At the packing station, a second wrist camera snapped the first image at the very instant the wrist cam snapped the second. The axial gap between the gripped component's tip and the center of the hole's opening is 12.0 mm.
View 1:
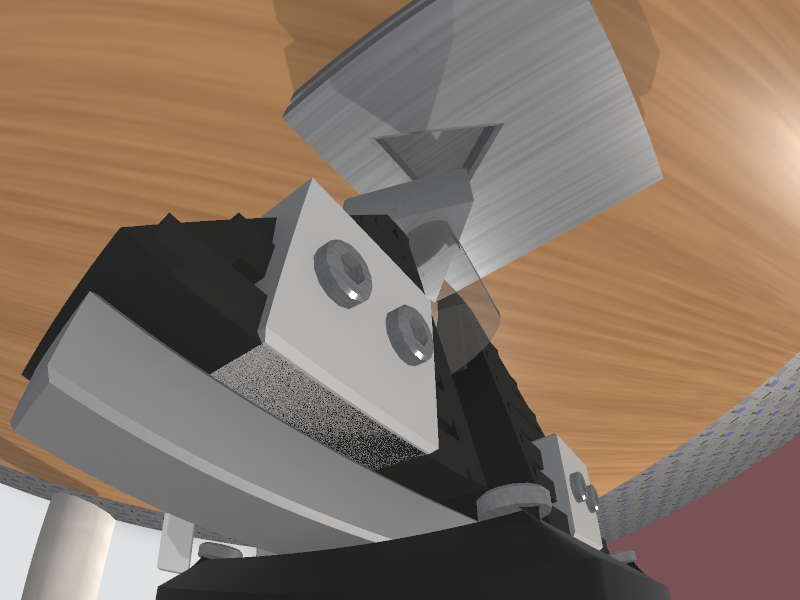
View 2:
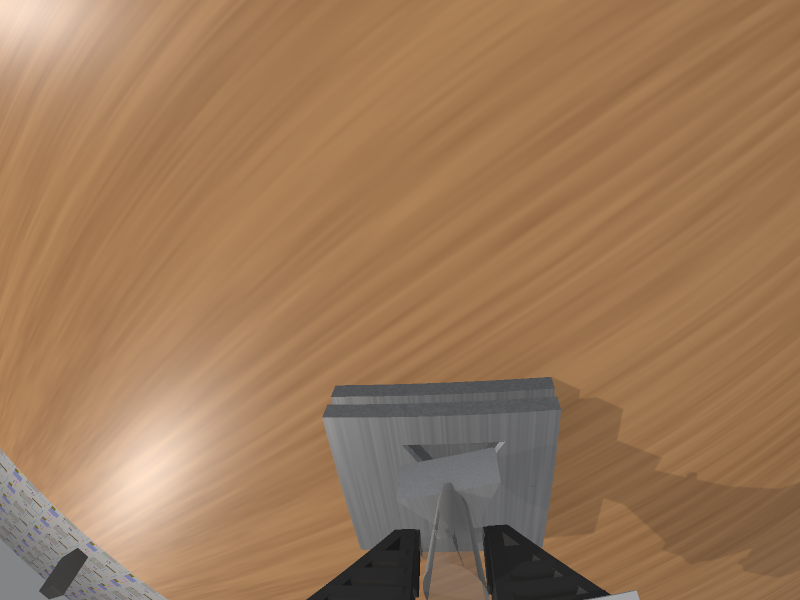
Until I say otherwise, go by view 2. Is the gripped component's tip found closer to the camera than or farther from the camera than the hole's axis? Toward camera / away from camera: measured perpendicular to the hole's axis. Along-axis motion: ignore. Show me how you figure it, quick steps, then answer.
View 2: tip at (452, 474), hole at (454, 465)
View 1: tip at (414, 210), hole at (439, 163)
Let g be the gap along the axis, d the offset away from view 2's camera, and s the offset to the right in view 2
s ≈ -0.4 mm
In view 2 it looks 2.8 mm out along the axis: 0.7 g + 0.71 d = 2.8
In view 1 it looks -7.4 mm across the axis (right is positive): 0.94 d - 0.33 s = -7.4
Solving: g = 12.1 mm, d = -8.0 mm
=> Closer
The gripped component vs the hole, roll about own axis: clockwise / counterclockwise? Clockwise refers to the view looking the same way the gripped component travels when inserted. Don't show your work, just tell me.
Counterclockwise
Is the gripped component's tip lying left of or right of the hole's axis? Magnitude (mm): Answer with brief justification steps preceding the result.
Tip at (452, 474), hole at (454, 465)
Gap along the axis ≈ 12.0 mm
Pushed straight in, it lands at (453, 445)
Its miss has a component of 1.3 px left
Scale that way ≈ 3.34 px/mm
Offset = 1.3 / 3.34 = 0.4 mm
=> Left, 0.4 mm
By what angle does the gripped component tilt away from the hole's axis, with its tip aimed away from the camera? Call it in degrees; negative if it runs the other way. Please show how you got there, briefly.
If it were straight, the gripped component would be seen about 46° from end-on
It's seen about 45° from end-on
Its rear end leans 46 - 45 = 1° closer to the camera, so its tip points farther from the camera
=> 1
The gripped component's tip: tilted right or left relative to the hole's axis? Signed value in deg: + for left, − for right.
3
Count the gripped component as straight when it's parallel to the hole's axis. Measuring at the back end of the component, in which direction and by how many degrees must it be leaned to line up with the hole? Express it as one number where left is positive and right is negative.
+3°
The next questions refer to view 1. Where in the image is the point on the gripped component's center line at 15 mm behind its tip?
(415, 254)
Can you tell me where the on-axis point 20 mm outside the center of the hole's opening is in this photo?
(450, 213)
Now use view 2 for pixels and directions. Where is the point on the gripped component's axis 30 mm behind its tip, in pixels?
(456, 564)
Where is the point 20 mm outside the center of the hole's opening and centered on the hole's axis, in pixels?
(452, 515)
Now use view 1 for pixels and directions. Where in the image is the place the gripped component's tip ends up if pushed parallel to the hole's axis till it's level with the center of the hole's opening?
(410, 181)
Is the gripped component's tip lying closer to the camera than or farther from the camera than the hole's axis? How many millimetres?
Farther, 3.5 mm
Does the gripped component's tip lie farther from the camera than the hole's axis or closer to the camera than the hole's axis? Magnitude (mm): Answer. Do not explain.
Farther, 3.5 mm
